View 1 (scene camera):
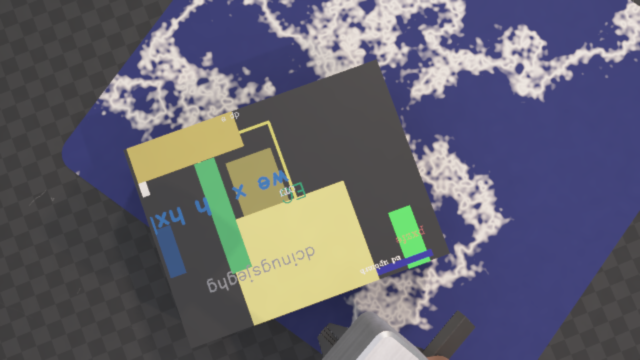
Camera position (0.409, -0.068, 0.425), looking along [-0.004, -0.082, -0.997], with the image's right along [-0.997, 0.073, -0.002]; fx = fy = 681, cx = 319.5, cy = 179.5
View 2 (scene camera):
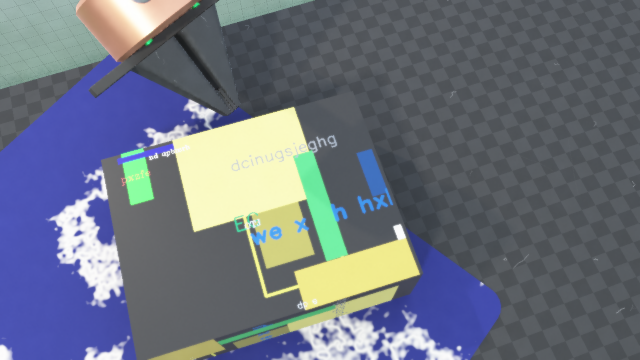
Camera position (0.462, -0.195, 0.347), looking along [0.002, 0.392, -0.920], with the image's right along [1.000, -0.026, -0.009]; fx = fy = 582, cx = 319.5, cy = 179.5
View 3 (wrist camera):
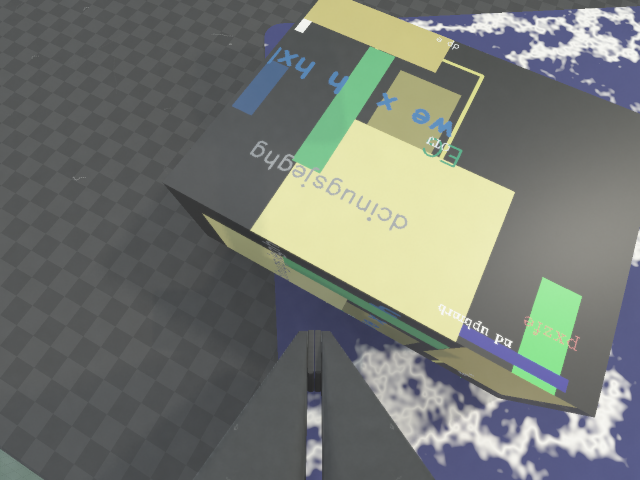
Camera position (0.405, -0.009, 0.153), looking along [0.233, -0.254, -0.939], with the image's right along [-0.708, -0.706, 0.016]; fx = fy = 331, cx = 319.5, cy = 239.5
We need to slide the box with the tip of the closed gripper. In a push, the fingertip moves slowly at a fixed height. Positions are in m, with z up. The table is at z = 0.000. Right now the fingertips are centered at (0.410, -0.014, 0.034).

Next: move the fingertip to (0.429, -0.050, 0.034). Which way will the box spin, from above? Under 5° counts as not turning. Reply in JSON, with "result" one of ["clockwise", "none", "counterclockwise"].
{"result": "clockwise"}
